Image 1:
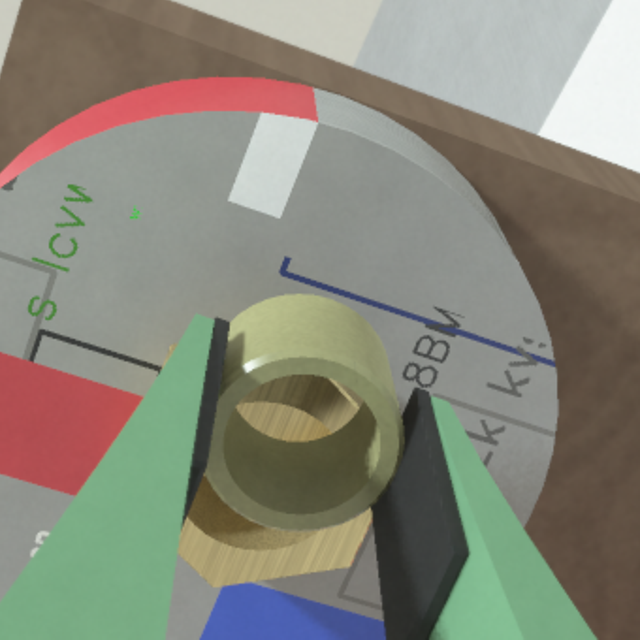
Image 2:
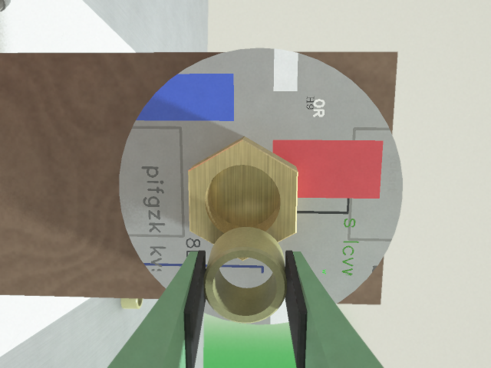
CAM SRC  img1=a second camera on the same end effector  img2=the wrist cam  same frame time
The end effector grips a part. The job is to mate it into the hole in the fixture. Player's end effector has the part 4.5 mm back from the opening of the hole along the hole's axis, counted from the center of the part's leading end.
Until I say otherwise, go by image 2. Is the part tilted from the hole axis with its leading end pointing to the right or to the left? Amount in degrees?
Left, 2°
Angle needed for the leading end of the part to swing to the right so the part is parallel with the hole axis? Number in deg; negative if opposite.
2
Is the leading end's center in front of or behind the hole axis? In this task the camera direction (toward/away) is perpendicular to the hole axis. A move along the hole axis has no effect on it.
Behind
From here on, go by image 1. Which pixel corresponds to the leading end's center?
(298, 379)
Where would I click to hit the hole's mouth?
(260, 478)
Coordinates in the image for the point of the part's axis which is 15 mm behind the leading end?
(301, 435)
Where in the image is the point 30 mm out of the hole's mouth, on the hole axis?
(259, 626)
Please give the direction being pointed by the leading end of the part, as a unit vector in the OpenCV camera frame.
[-0.03, -0.29, 0.96]
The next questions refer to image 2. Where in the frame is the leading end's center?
(246, 262)
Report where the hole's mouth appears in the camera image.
(242, 202)
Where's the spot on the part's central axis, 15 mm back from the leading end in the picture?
(245, 283)
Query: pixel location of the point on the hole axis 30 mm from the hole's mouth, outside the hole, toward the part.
(235, 229)
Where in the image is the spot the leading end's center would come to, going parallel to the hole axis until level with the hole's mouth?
(247, 257)
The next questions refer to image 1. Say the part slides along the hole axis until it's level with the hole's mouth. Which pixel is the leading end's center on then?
(297, 363)
